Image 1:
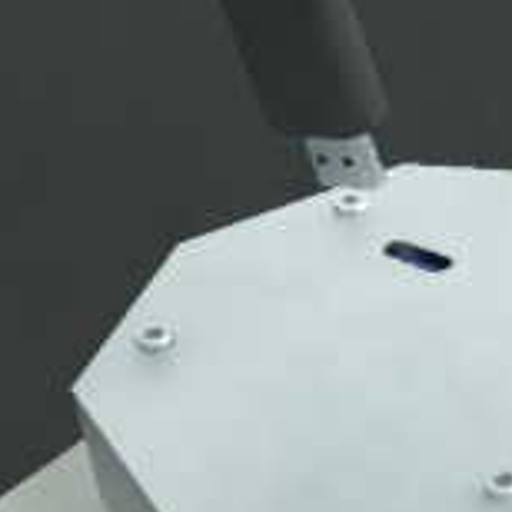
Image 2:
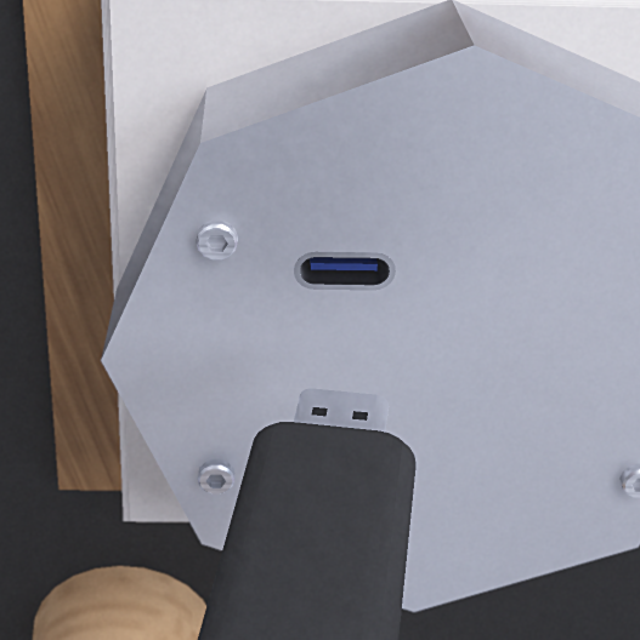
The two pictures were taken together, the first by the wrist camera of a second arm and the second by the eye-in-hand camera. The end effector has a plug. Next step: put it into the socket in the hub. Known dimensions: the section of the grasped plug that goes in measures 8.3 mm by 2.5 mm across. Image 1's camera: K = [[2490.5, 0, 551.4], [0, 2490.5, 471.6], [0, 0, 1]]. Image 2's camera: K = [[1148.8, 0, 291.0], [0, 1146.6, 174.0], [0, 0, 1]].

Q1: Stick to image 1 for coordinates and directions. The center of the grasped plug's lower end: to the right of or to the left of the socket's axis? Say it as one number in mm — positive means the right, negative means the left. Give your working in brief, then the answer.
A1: Tip at (353, 183), socket at (417, 256)
Gap along the axis ≈ 12.2 mm
Pushed straight in, it lands at (371, 285)
Its miss has a component of 49.9 px to the left
Scale that way ≈ 9.66 px/mm
Offset = 49.9 / 9.66 = 5.2 mm
Final answer: -5.2
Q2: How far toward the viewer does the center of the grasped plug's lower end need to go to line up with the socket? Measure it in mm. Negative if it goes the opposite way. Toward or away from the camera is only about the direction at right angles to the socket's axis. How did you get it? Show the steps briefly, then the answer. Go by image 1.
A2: Image 1: tip at (353, 183), socket at (417, 256)
Image 2: tip at (344, 400), socket at (344, 270)
Let g be the gap along the axis, d the offset away from image 1's camera, and s the offset to the right in image 1
s ≈ -5.2 mm
In image 1 it looks 8.2 mm out along the axis: 0.85 g + 0.52 d + 0.01 s = 8.2
In image 2 it looks 11.8 mm out along the axis: 0.51 g - 0.68 d - 0.53 s = 11.8
Solving: g = 12.2 mm, d = -4.1 mm
Final answer: -4.1
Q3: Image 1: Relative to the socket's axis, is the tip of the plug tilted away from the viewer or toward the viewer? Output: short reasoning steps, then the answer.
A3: Tip at (353, 183)
10 mm back along its center line: (320, 95)
If it were straight, that would be at (338, 94)
The difference has a component of 4.3 px away from the viewer
At about 4.8 px/mm, that's 4.3 / 4.8 = 0.9 mm
Its back end leans asin(0.9 / 10) = 5° that way, so its tip points toward the viewer
Final answer: toward
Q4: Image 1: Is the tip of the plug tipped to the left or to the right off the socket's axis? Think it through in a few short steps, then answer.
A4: Tip at (353, 183)
10 mm back along its center line: (320, 95)
If it were straight, that would be at (338, 94)
The difference has a component of 17.8 px to the left
At about 10.25 px/mm, that's 17.8 / 10.25 = 1.7 mm
Its back end leans asin(1.7 / 10) = 10° that way, so its tip points to the right
Final answer: right
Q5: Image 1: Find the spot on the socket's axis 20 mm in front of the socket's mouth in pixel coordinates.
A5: (390, 87)
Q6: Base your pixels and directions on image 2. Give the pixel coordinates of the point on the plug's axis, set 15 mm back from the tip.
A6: (321, 521)
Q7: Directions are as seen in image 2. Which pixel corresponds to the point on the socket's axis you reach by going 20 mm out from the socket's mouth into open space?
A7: (359, 393)
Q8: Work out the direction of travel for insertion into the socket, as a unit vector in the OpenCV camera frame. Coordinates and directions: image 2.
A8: [-0.02, -0.44, 0.90]
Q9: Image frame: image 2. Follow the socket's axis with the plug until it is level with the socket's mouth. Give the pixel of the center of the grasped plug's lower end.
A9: (336, 326)
